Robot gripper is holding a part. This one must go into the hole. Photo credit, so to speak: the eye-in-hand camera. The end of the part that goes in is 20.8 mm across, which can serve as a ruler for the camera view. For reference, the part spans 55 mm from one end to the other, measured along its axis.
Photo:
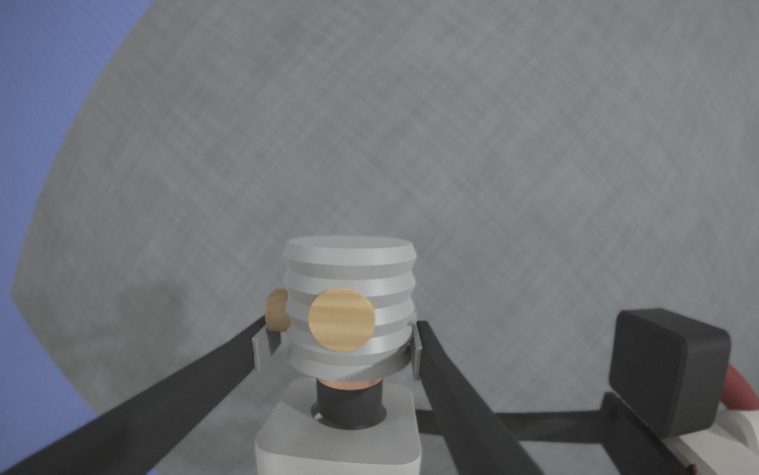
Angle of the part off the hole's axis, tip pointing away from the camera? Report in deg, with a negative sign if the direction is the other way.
5
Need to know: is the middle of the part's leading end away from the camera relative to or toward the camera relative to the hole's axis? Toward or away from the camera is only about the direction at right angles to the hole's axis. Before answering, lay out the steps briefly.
Tip at (349, 409), hole at (348, 410)
Gap along the axis ≈ 2.6 mm
Pushed straight in, it lands at (349, 415)
Its miss has a component of 5.1 px toward the camera
Scale that way ≈ 1.4 px/mm
Offset = 5.1 / 1.4 = 3.6 mm
So: toward
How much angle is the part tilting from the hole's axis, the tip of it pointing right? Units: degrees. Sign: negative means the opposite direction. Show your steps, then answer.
Tip at (349, 409)
50 mm back along its center line: (349, 257)
If it were straight, that would be at (354, 256)
The difference has a component of 5.0 px left
At about 3.43 px/mm, that's 5.0 / 3.43 = 1.5 mm
Its rear end leans asin(1.5 / 50) = 2° that way, so its tip points right
So: 2
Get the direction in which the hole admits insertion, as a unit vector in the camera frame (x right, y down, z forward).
[-0.05, 1.00, 0.01]
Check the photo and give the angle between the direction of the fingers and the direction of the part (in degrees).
90°
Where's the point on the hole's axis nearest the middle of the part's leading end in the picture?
(348, 404)
